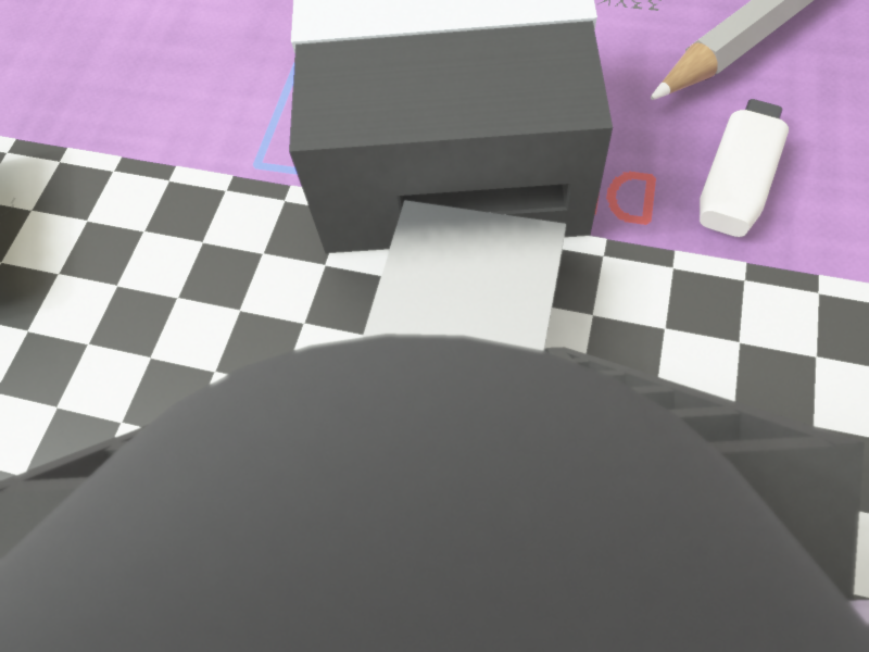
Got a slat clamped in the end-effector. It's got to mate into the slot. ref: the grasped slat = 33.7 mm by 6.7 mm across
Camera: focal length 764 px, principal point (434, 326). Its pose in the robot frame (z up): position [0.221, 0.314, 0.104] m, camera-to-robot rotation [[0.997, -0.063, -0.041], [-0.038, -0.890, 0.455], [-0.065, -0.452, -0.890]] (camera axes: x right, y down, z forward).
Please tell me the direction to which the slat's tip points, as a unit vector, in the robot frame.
[0.26, 0.97, -0.03]
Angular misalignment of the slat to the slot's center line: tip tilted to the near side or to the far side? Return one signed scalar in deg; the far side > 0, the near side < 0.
3
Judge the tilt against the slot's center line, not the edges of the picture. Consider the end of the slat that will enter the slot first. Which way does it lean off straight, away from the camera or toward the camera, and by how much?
Away from the camera, 3°
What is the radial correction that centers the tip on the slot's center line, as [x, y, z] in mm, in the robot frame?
[0.3, 0.0, -1.2]
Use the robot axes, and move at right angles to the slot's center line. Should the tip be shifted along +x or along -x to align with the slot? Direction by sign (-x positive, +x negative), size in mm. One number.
0
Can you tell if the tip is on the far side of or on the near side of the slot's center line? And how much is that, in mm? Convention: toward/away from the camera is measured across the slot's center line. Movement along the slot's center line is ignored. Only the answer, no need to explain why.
near side, 1 mm
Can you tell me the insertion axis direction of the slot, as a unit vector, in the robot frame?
[0.00, 1.00, 0.00]
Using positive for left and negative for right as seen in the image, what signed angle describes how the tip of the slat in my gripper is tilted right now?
-15°
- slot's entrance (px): (484, 203)
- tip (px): (484, 221)
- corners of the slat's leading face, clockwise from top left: (404, 199), (566, 222), (563, 242), (407, 219)
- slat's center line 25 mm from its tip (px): (459, 323)
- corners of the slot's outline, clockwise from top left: (399, 197), (568, 185), (565, 208), (403, 220)
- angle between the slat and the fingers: 49 degrees
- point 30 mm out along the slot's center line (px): (494, 328)
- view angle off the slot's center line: 54 degrees
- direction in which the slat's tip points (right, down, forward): [0.22, -0.86, 0.46]
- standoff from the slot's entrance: 5 mm
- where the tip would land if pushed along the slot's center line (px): (482, 199)
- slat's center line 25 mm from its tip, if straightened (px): (492, 327)
